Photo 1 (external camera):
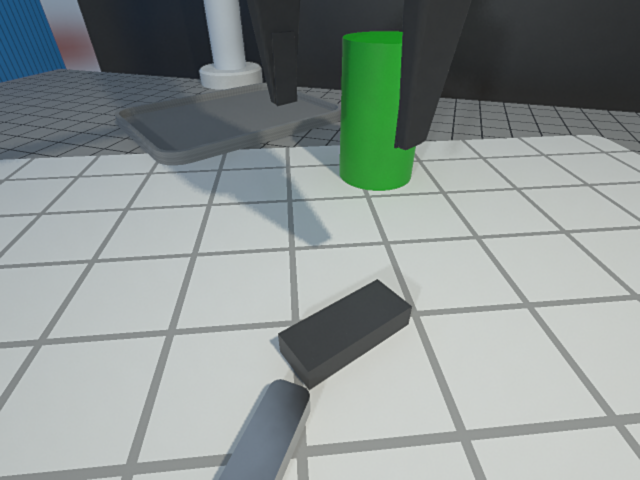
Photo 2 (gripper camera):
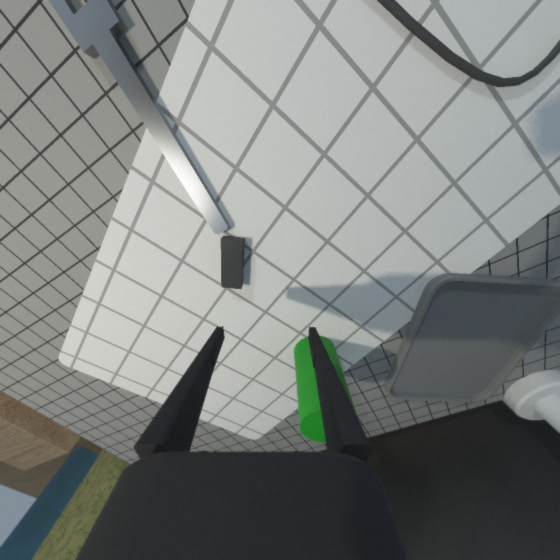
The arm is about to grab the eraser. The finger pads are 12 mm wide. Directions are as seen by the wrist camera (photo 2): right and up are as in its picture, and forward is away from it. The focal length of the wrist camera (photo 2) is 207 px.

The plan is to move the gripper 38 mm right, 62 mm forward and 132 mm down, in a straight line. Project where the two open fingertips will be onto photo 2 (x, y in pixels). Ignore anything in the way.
[273, 435] and [335, 435]

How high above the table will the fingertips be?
82 mm

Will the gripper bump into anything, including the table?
Yes

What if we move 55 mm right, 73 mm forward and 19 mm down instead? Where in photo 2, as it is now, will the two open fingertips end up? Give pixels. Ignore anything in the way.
[288, 332] and [346, 332]

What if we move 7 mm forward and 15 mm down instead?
[226, 347] and [307, 347]

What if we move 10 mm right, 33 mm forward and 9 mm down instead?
[243, 332] and [314, 333]

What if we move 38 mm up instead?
[224, 285] and [308, 286]

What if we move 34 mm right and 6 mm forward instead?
[266, 329] and [347, 330]

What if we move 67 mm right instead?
[306, 331] and [390, 332]
